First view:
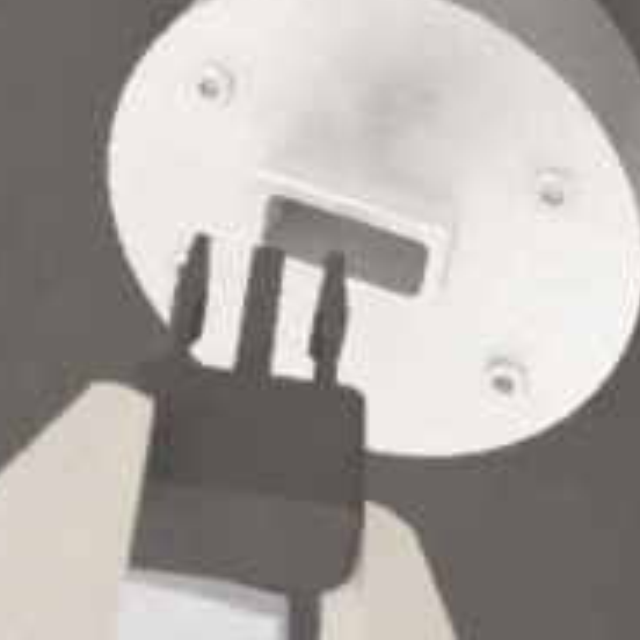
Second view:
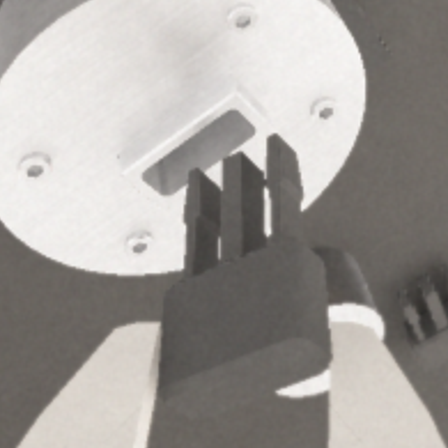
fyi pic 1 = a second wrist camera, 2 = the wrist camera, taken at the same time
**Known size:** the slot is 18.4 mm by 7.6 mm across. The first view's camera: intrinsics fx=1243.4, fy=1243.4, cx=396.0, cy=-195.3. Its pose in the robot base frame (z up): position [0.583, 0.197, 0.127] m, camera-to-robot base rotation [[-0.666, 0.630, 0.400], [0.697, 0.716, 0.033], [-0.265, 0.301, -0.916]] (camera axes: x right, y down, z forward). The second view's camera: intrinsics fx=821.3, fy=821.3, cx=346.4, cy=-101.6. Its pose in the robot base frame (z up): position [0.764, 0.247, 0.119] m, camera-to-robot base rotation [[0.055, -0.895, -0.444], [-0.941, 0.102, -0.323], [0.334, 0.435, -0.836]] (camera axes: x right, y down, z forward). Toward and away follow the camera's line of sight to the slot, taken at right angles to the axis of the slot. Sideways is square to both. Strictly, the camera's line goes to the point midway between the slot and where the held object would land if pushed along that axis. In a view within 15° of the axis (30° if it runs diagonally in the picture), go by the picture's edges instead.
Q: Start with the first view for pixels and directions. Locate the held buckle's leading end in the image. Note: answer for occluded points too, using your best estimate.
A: [266, 268]
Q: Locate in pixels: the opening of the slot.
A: [343, 246]
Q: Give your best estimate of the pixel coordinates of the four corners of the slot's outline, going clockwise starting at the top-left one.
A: [268, 191], [431, 244], [419, 301], [259, 247]
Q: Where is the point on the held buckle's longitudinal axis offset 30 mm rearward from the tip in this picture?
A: [229, 527]
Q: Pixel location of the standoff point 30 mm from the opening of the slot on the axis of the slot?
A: [236, 466]
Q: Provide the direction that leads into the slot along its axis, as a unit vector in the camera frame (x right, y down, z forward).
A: [0.27, -0.30, 0.92]
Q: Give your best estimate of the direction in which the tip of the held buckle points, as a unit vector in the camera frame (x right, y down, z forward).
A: [0.00, -0.34, 0.94]
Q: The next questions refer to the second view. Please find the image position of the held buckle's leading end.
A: [242, 162]
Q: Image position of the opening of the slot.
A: [199, 153]
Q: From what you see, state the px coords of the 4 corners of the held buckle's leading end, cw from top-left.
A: [187, 171], [276, 132], [297, 154], [211, 191]
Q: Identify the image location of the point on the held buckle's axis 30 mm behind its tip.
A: [245, 371]
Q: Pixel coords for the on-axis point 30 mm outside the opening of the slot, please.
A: [243, 317]
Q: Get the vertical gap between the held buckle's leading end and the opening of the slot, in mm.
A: 7.1 mm
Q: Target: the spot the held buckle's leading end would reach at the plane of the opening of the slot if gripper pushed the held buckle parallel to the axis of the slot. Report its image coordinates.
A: [232, 131]
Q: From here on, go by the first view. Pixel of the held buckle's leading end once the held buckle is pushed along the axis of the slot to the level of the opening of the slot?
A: [289, 226]
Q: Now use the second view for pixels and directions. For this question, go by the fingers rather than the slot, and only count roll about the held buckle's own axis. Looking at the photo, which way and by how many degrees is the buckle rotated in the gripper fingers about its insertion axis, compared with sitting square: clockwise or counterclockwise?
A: counterclockwise, 28°
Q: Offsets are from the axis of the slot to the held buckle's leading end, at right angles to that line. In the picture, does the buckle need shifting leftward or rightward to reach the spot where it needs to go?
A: It needs shifting leftward.
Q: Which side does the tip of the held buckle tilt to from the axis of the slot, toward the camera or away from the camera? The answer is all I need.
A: Toward
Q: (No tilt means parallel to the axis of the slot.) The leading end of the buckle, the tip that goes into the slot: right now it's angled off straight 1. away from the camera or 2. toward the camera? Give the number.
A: 2
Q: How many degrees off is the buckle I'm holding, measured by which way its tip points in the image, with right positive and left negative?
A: 14°
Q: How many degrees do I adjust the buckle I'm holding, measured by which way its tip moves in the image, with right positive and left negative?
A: -14°
